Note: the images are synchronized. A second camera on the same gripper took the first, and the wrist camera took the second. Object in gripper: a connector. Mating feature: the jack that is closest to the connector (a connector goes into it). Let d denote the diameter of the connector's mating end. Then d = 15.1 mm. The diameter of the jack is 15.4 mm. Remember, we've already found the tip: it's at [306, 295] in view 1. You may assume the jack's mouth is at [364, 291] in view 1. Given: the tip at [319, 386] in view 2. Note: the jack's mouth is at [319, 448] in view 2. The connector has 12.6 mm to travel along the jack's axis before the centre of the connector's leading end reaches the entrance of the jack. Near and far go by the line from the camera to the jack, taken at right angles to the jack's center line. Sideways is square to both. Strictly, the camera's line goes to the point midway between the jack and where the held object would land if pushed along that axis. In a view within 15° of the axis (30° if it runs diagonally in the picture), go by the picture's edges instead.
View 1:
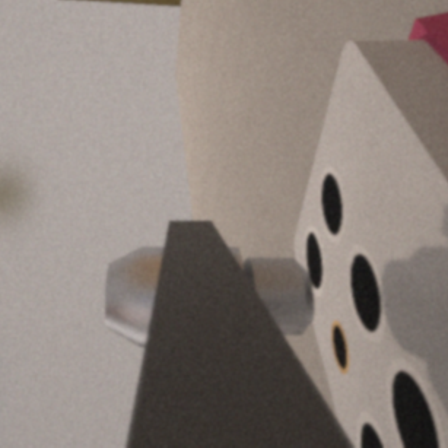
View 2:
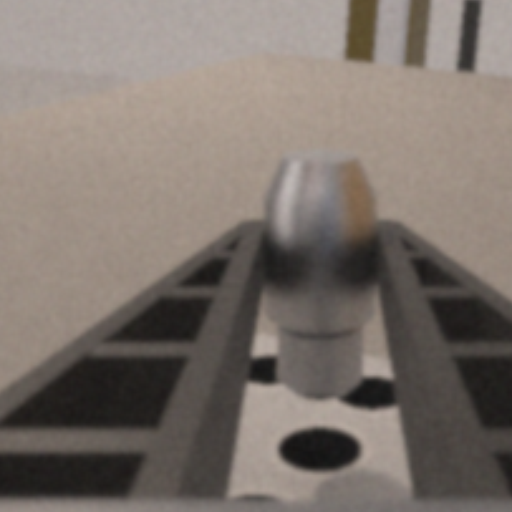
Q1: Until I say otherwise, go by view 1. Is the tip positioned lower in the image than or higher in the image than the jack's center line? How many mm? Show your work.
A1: Tip at [306, 295], jack at [364, 291]
Gap along the axis ≈ 12.6 mm
Pushed straight in, it lands at [367, 295]
Its miss has a component of 3.7 px down in the image
Scale that way ≈ 5.25 px/mm
Offset = 3.7 / 5.25 = 0.7 mm
Answer: lower, 0.7 mm

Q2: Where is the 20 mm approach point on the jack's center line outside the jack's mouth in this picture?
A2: [269, 291]

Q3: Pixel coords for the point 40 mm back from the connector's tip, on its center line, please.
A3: [115, 294]

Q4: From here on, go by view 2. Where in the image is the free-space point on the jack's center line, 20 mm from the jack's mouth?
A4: [320, 343]

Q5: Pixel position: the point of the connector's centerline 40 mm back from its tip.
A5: [320, 163]

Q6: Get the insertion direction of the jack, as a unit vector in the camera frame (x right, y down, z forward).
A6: [0.00, 0.99, 0.14]

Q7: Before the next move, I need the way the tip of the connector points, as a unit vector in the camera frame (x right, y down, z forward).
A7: [0.00, 0.99, 0.14]

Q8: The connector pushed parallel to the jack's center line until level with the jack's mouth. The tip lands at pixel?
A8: [319, 452]
